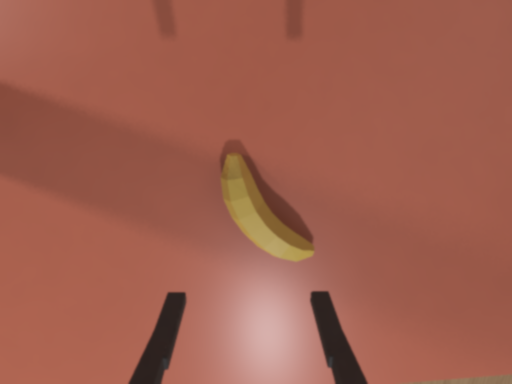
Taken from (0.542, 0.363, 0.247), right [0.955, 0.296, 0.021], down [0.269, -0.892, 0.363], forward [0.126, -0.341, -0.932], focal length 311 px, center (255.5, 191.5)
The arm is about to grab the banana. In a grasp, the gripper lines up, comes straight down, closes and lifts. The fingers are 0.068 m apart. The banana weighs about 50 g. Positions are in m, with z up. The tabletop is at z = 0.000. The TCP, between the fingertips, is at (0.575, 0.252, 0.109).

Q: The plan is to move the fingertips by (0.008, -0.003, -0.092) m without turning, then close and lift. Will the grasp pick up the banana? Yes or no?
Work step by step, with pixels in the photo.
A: Open fingertips: (216, 226) and (297, 226)
Their height above the table: 0.017 m
Way in: clear.
The fingers overlap it by 0.010 m from their tips.
They meet a corner or a slope.
That's too steep for friction to hold.
Answer: No

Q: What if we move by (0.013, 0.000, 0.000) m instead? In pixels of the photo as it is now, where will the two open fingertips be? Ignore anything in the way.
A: (210, 302) and (332, 301)

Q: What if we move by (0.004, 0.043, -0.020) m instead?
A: (217, 214) and (337, 214)

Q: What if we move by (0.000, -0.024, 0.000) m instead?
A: (177, 329) and (295, 328)

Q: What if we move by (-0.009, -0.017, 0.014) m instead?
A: (158, 336) and (287, 335)
